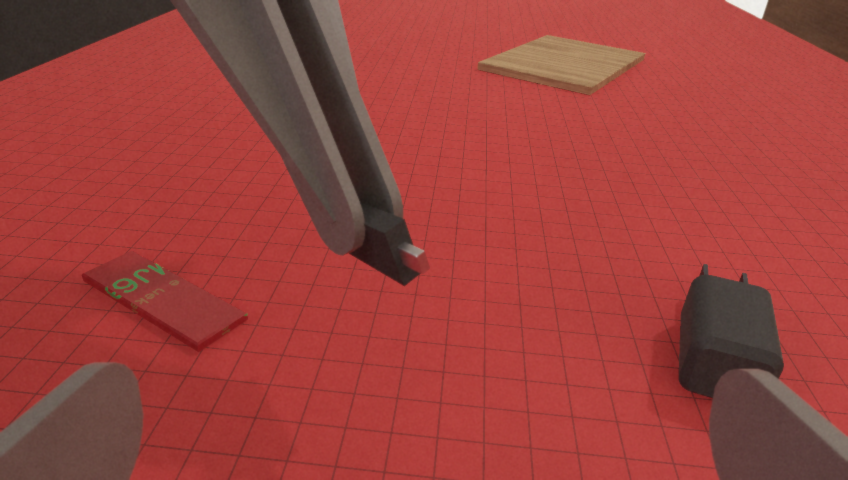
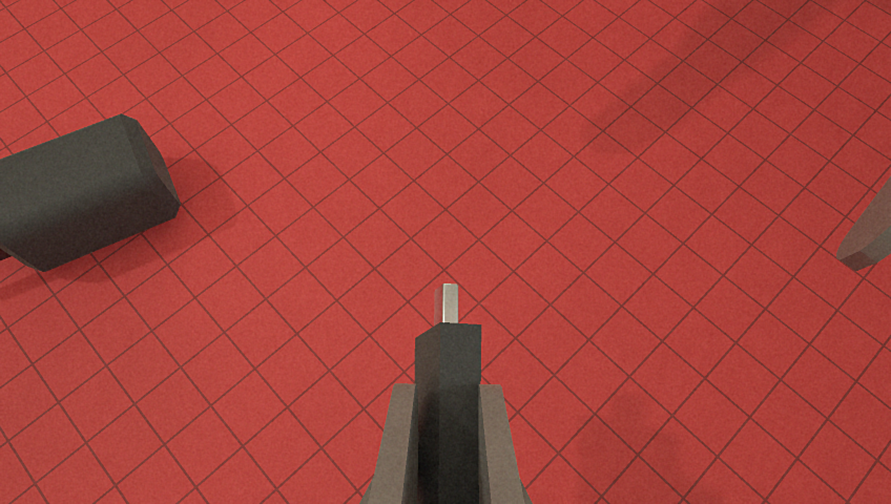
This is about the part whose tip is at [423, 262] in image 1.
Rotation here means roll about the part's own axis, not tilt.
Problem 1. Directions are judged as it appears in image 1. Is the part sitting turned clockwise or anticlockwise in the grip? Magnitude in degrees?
15.7° anticlockwise
